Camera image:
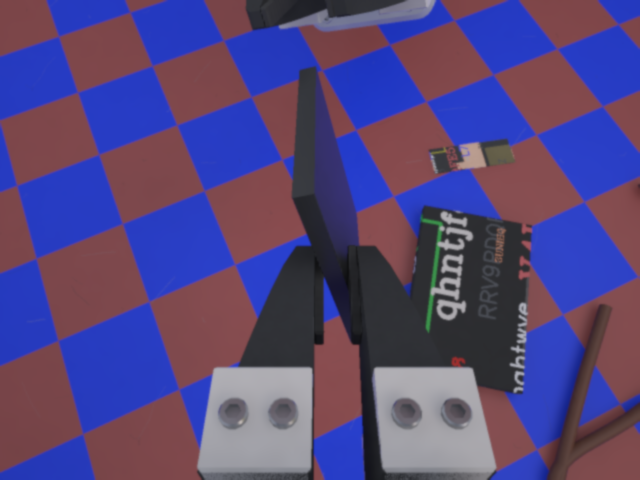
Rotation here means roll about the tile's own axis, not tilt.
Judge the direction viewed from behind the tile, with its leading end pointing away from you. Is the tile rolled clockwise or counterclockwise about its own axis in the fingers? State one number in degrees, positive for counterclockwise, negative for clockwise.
14
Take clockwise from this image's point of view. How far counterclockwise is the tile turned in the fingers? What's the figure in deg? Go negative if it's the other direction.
14
